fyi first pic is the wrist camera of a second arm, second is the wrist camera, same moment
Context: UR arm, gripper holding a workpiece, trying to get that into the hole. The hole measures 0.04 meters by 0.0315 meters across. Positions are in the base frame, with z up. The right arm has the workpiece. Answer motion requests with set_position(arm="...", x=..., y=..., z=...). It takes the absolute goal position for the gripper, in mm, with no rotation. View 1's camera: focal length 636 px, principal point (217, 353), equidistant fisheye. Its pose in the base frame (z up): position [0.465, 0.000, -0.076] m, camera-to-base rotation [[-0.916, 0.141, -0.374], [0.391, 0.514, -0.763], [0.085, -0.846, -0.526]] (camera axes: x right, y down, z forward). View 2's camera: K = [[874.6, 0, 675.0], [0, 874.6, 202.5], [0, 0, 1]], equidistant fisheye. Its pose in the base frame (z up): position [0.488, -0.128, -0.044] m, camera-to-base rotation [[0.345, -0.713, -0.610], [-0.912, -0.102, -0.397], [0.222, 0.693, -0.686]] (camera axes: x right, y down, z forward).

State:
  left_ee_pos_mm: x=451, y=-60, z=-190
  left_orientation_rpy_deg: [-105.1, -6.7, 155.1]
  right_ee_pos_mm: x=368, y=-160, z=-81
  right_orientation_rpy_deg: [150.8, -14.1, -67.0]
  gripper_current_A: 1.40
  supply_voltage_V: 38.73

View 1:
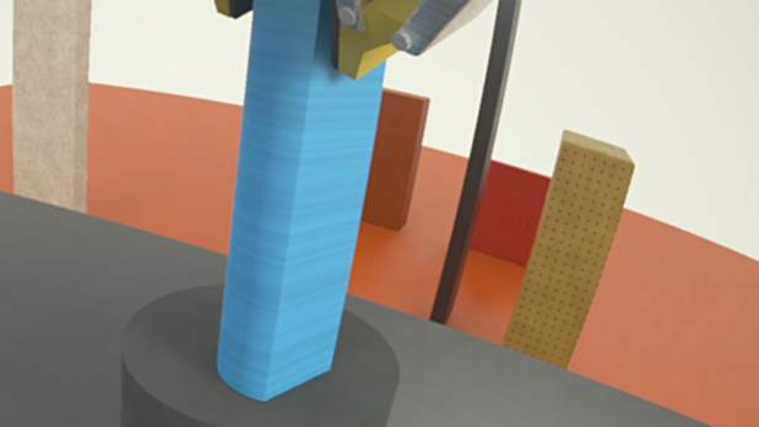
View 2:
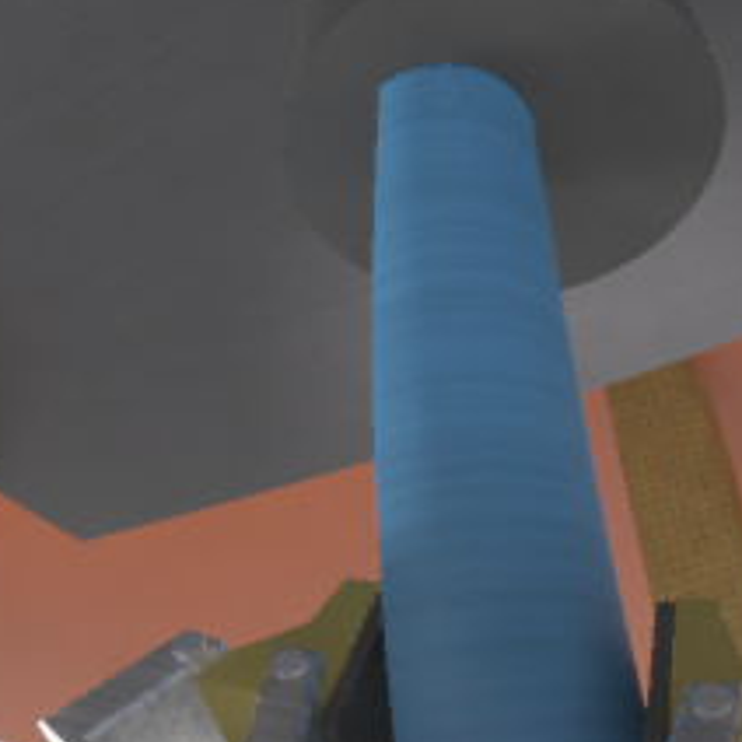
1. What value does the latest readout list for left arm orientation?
[-105.1, -6.7, 155.1]
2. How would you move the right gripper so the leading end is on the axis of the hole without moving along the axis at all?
set_position(arm="right", x=368, y=-160, z=-81)
